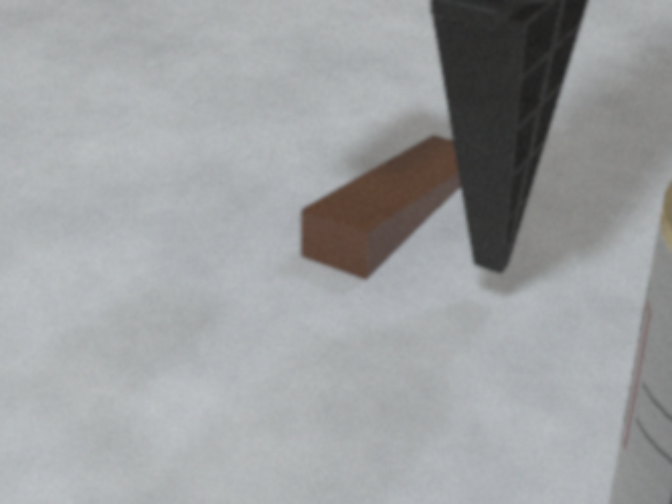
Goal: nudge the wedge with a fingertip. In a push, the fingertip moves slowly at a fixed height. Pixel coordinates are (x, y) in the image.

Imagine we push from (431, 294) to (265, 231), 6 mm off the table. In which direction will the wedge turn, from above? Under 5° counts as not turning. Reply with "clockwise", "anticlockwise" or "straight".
clockwise
